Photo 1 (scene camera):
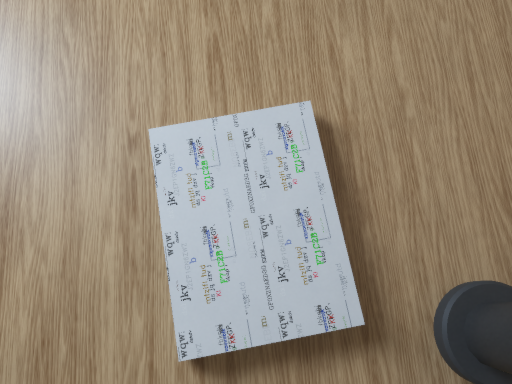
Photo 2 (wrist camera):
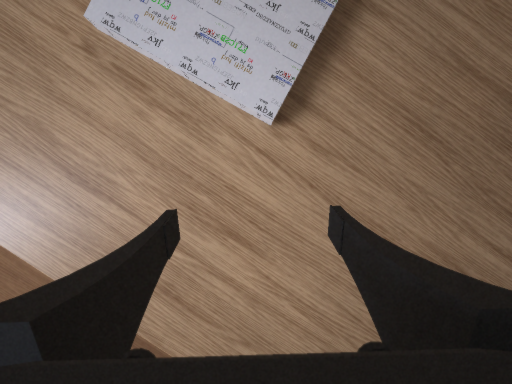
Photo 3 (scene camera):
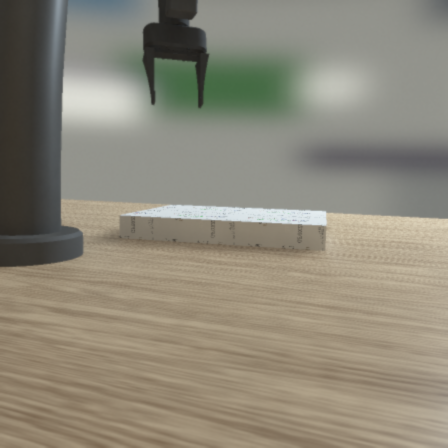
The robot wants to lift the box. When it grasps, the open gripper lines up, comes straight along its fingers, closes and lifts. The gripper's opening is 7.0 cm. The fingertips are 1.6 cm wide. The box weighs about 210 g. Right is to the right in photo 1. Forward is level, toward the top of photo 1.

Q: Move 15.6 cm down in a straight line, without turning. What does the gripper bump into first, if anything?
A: Nothing
